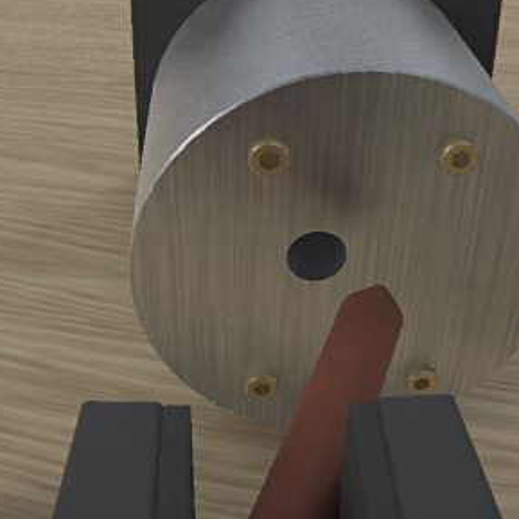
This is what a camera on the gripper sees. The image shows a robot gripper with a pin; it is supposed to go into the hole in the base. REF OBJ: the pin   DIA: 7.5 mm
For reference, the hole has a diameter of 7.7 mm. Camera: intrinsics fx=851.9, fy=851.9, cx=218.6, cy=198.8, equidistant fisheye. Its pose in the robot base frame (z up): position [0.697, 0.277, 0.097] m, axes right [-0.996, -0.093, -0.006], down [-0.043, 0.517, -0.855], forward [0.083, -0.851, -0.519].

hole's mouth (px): [316, 256]
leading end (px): [379, 292]
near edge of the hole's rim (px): [310, 232]
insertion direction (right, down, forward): [-0.01, -0.52, 0.85]
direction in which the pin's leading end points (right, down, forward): [0.36, -0.51, 0.78]

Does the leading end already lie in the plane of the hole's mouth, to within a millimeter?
no
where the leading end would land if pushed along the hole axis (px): [368, 250]
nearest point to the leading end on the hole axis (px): [324, 299]

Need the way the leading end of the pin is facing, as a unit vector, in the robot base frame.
[-0.27, -0.96, 0.03]

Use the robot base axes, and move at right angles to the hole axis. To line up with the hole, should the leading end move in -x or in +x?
+x

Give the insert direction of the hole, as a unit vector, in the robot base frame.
[0.10, -0.99, 0.00]

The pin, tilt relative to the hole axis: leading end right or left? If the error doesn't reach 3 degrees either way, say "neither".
right
